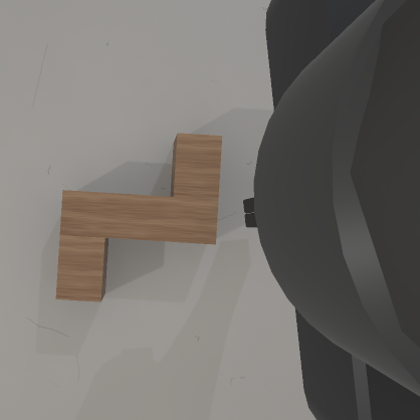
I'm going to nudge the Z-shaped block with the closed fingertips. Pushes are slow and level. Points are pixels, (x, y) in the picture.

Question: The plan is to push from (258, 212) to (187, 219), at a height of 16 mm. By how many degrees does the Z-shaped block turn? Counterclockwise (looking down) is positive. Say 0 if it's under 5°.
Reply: 0
